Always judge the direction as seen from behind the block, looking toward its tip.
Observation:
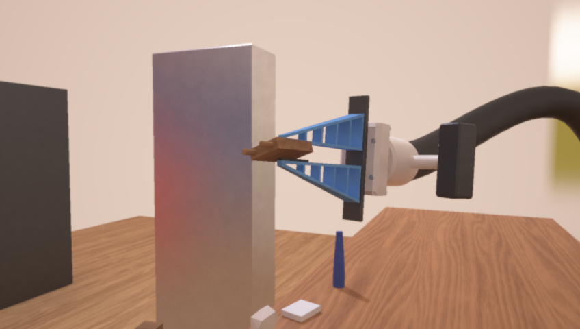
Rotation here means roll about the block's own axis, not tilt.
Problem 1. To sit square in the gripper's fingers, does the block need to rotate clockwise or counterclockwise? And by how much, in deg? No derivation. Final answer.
counterclockwise, 20.4 degrees
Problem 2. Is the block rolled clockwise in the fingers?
yes
